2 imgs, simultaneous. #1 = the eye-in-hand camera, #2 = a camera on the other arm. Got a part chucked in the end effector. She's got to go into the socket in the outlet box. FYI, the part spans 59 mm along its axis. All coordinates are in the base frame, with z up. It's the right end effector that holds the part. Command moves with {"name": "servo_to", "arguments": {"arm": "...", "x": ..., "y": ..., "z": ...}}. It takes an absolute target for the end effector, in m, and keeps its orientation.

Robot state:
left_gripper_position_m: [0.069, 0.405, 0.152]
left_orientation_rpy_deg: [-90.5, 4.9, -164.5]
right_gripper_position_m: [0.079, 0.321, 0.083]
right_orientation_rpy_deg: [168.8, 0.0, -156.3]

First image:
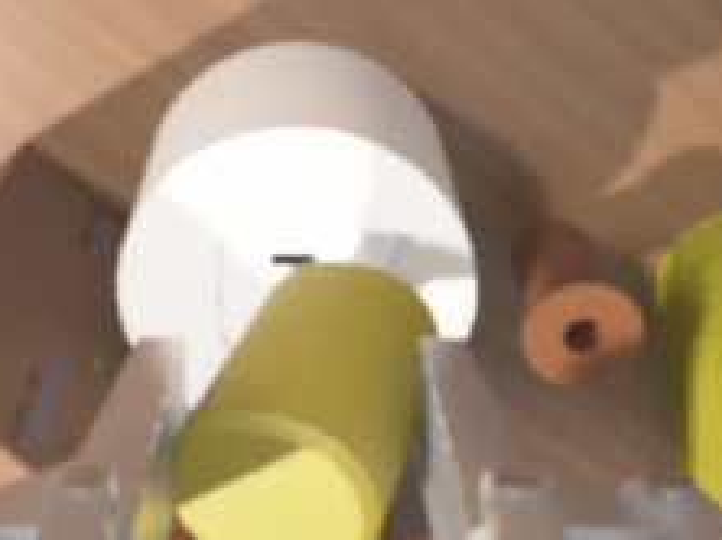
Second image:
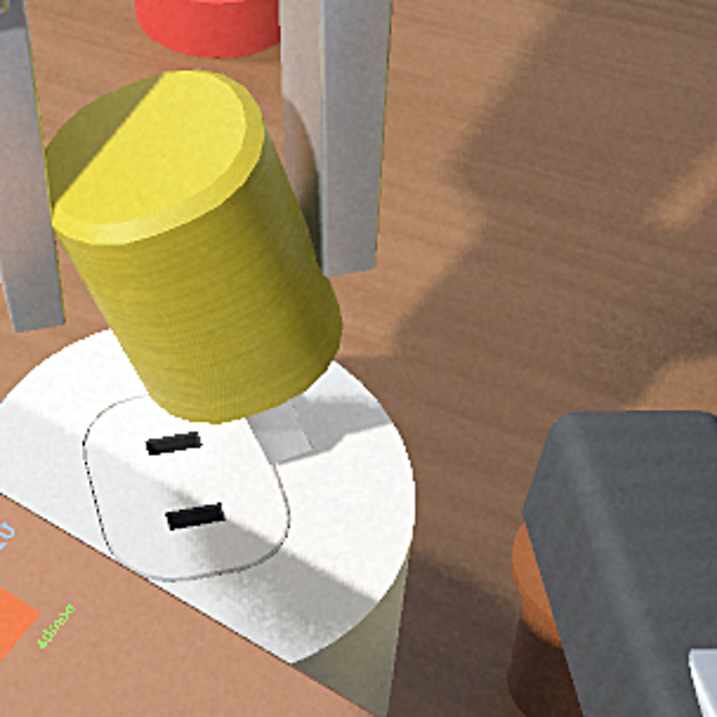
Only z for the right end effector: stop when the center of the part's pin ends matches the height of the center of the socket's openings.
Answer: {"name": "servo_to", "arguments": {"arm": "right", "x": 0.079, "y": 0.321, "z": 0.081}}
